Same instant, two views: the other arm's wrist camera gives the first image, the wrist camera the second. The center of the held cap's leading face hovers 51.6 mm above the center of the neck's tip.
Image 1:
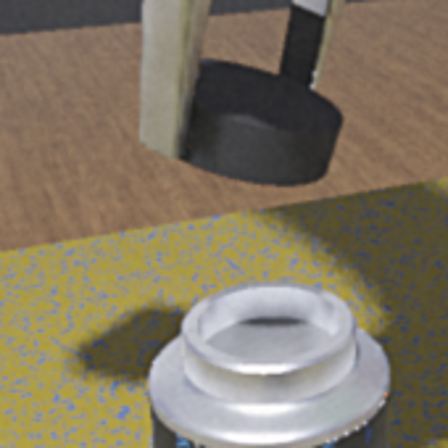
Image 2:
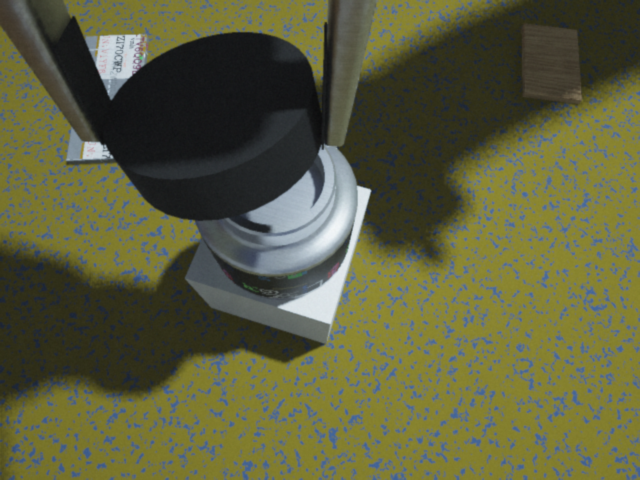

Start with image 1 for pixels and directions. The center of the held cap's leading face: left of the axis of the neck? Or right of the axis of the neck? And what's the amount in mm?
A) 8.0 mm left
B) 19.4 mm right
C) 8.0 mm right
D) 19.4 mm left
A

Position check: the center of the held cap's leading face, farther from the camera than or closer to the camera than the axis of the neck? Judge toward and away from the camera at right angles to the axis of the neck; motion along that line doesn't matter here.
Farther

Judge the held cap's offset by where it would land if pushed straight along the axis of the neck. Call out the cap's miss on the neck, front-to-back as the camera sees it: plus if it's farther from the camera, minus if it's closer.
+17.2 mm

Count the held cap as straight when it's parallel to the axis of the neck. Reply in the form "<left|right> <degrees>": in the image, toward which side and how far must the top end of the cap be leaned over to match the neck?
left 17
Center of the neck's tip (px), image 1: [268, 321]
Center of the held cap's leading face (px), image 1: [236, 144]
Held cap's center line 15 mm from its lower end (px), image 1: [249, 98]
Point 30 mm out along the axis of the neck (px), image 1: [266, 232]
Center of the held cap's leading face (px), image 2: [227, 142]
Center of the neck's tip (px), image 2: [272, 175]
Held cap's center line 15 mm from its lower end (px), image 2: [209, 101]
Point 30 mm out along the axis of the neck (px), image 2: [265, 135]
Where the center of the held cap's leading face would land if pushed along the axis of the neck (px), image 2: [249, 213]
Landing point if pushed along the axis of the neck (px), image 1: [242, 294]

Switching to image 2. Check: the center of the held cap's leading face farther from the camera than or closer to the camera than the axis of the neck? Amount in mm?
Closer, 14.2 mm

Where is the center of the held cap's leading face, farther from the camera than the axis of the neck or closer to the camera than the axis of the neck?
Closer
